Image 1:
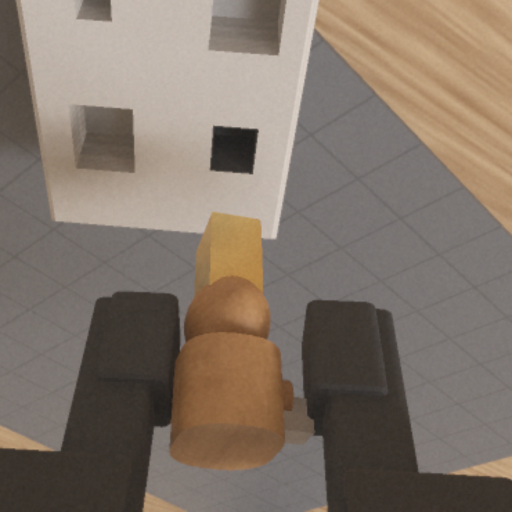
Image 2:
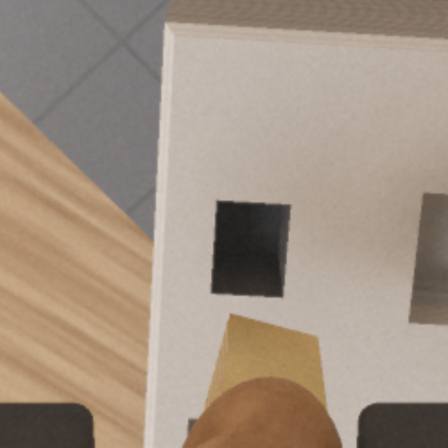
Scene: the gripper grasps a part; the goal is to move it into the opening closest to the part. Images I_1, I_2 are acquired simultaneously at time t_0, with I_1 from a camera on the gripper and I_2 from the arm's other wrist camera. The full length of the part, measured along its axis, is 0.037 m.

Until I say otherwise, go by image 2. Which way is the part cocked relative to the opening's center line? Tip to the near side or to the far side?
far side
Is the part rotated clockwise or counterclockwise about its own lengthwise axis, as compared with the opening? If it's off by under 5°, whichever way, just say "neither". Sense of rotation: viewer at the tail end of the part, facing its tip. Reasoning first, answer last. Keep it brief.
Across its tip, its midline runs from (216, 368) to (299, 390)
Matched to the opening, that would run from (215, 375) to (300, 382)
So it's rolled about 11° clockwise
So: clockwise
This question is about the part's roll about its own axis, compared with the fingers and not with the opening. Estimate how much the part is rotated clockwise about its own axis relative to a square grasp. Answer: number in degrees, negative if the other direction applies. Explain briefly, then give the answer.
Across its tip, its midline runs from (216, 368) to (299, 390)
Square in the fingers, that would run from (214, 378) to (300, 379)
So it's rolled about 15° clockwise
So: 15
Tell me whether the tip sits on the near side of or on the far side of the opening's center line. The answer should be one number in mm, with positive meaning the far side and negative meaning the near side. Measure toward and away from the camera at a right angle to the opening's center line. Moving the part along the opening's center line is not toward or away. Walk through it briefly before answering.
Image 2: tip at (257, 379), opening at (250, 249)
Image 1: tip at (227, 234), opening at (233, 150)
Let g be the gap along the axis, d the offset away from image 2's camera, and s the offset to the right in image 2
s ≈ 0.0 mm
In image 2 it looks 12.1 mm out along the axis: 0.45 g + 0.89 d = 12.1
In image 1 it looks 14.9 mm out along the axis: 0.67 g - 0.74 d + 0.07 s = 14.9
Solving: g = 23.9 mm, d = 1.5 mm
So: 1.5
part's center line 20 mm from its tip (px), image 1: (226, 336)
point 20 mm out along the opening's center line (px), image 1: (229, 223)
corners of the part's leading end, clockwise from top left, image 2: (231, 313), (314, 335), (283, 443), (201, 421)
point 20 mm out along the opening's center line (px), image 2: (255, 341)
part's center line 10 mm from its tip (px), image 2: (256, 439)
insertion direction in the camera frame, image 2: [0.00, -0.20, 0.98]
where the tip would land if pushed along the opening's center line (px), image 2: (251, 261)
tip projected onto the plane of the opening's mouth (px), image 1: (233, 144)
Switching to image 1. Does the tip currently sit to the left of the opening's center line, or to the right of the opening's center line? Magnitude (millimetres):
0.2 mm left
